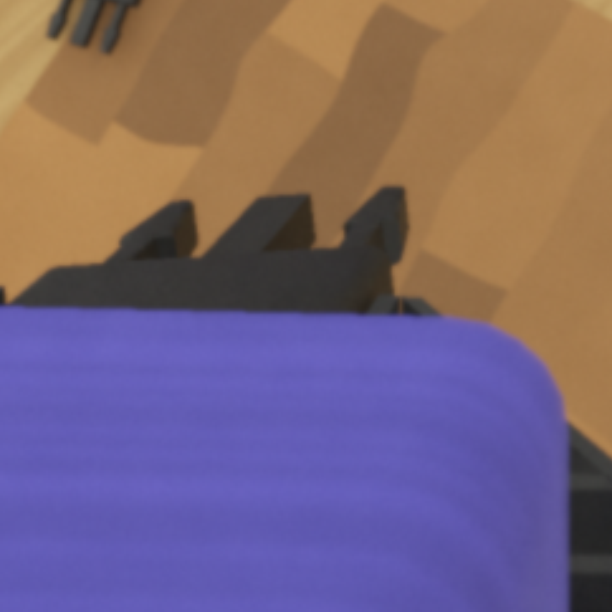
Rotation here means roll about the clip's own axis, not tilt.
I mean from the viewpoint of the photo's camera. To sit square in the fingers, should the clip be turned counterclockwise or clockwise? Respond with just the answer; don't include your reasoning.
clockwise
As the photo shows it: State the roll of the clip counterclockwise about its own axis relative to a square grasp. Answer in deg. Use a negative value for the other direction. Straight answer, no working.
5
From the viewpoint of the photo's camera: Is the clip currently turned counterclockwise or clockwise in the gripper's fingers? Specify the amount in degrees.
5° counterclockwise
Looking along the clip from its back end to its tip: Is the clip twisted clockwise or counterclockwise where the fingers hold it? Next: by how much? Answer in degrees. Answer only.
5° counterclockwise
